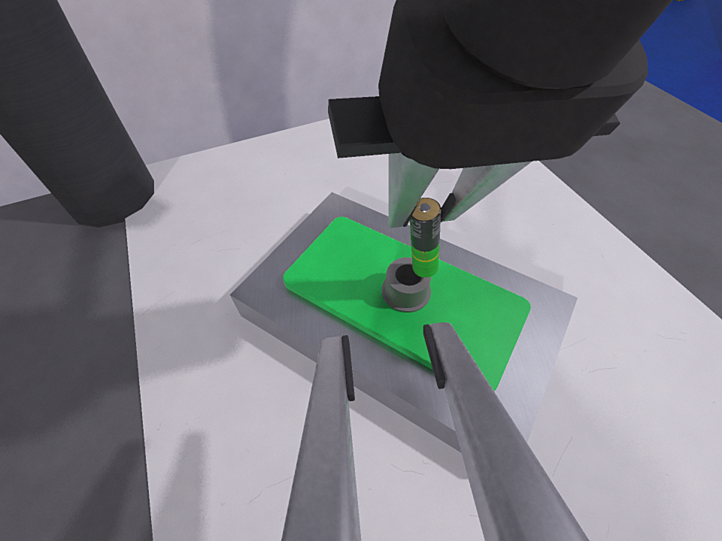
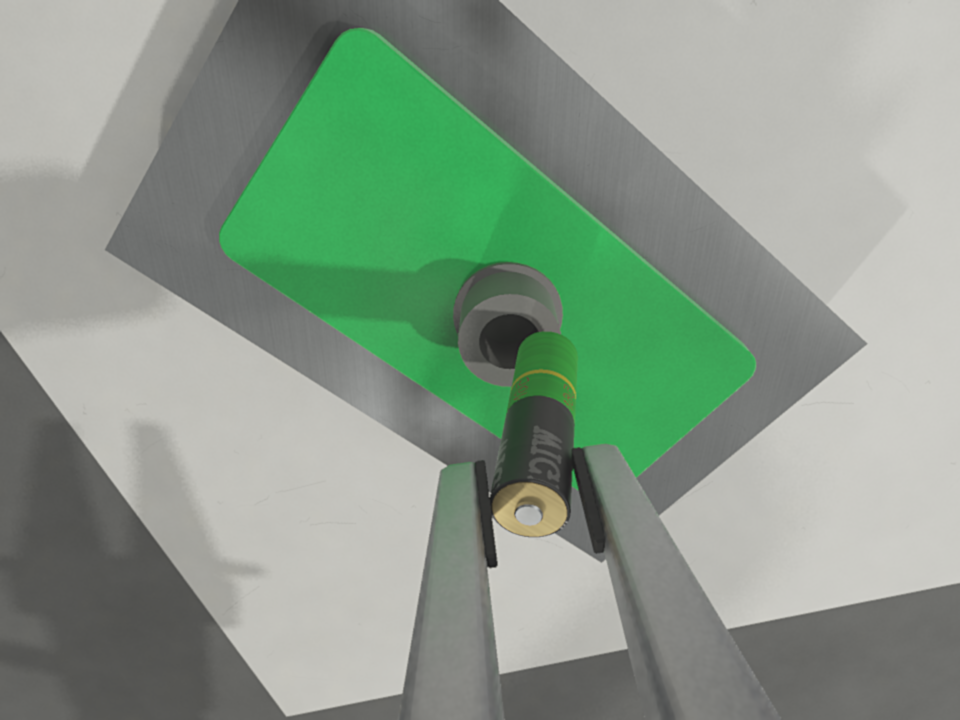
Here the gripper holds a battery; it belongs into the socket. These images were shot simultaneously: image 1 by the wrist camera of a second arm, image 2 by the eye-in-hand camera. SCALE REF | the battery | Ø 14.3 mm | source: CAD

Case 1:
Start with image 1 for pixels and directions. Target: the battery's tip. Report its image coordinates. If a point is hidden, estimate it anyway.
(425, 266)
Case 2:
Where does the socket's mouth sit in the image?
(408, 274)
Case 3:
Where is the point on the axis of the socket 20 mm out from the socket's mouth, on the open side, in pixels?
(411, 252)
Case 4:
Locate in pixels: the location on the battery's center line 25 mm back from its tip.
(425, 241)
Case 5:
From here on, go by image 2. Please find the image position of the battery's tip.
(547, 356)
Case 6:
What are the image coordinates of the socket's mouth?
(509, 342)
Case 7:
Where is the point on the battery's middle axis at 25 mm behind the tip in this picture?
(539, 421)
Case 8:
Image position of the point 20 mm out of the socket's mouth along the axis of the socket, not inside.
(512, 382)
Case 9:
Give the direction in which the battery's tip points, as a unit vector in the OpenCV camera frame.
[0.14, -0.53, 0.83]
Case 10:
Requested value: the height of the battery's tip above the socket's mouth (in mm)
7
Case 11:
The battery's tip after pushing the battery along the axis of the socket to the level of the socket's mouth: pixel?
(545, 343)
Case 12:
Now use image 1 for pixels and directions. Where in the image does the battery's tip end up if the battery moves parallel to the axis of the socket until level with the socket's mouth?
(424, 273)
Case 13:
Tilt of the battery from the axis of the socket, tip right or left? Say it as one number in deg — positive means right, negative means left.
6
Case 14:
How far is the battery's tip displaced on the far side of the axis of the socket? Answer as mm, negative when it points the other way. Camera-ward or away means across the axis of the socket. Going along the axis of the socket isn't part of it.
2
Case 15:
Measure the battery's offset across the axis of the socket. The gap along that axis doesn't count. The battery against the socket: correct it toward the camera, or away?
toward the camera
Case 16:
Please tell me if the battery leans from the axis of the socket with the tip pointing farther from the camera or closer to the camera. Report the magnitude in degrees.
7° farther
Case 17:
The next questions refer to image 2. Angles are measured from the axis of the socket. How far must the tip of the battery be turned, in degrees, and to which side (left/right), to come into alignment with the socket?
9 degrees, left
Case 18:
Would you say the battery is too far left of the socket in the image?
No
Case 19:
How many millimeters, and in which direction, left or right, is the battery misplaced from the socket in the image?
9 mm, right
